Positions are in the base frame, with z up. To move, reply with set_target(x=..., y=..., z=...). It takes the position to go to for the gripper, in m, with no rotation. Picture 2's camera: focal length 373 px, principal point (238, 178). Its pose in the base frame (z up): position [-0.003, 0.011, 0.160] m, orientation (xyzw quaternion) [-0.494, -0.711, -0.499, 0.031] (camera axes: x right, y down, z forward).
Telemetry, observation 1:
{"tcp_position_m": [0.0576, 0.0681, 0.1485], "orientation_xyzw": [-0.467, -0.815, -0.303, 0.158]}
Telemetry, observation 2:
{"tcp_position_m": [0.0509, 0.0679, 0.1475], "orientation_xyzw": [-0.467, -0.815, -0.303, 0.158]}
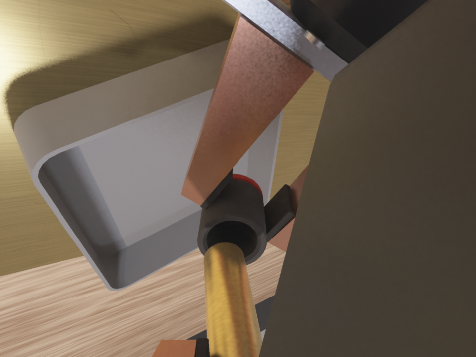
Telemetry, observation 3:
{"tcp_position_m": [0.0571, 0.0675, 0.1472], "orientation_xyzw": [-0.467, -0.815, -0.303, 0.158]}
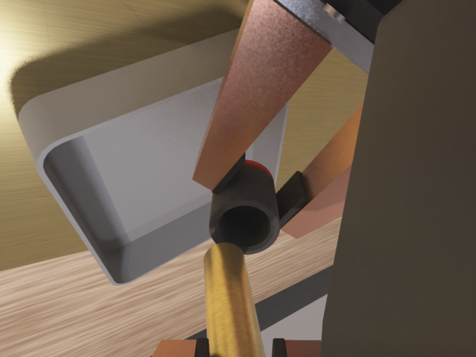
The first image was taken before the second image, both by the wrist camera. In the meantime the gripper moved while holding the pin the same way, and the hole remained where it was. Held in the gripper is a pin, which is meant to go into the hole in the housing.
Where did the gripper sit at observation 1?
[0.0576, 0.0681, 0.1485]
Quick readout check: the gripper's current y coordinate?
0.0675 m
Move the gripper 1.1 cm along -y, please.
set_target(x=0.0571, y=0.0565, z=0.1472)
